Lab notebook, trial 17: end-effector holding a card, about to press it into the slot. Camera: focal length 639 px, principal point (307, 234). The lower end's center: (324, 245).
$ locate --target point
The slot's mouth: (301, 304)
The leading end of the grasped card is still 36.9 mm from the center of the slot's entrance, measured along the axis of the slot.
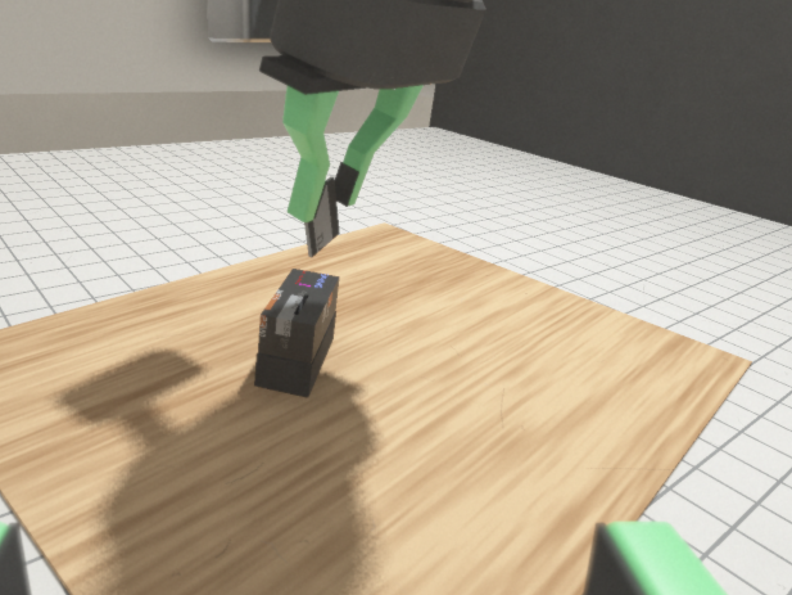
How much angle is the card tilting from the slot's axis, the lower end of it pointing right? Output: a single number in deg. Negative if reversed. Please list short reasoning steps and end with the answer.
Lower end at (324, 245)
20 mm back along its center line: (320, 209)
If it were straight, that would be at (328, 206)
The difference has a component of 7.7 px left
At about 2.1 px/mm, that's 7.7 / 2.1 = 3.7 mm
Its tail end leans asin(3.7 / 20) = 11° that way, so its lower end points right
Final answer: +11
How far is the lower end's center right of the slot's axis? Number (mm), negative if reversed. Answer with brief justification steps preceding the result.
Lower end at (324, 245), slot at (301, 304)
Gap along the axis ≈ 36.9 mm
Pushed straight in, it lands at (317, 312)
Its miss has a component of 16.9 px right
Scale that way ≈ 1.94 px/mm
Offset = 16.9 / 1.94 = 8.7 mm
Final answer: +8.7
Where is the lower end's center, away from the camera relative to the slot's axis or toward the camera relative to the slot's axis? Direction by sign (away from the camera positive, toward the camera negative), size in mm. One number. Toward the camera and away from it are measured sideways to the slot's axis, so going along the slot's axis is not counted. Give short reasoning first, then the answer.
Lower end at (324, 245), slot at (301, 304)
Gap along the axis ≈ 36.9 mm
Pushed straight in, it lands at (317, 312)
Its miss has a component of 6.2 px toward the camera
Scale that way ≈ 0.88 px/mm
Offset = 6.2 / 0.88 = 7.0 mm
Final answer: -7.0
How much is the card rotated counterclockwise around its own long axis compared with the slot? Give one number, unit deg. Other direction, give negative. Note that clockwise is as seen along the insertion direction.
-22
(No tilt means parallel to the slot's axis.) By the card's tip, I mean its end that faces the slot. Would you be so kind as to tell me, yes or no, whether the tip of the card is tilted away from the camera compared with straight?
Yes
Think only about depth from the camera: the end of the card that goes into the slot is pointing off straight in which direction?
Away from the camera
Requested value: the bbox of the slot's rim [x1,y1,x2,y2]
[293, 294, 309, 315]
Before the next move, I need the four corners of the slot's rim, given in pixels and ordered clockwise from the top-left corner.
(304, 294), (309, 295), (297, 315), (293, 314)
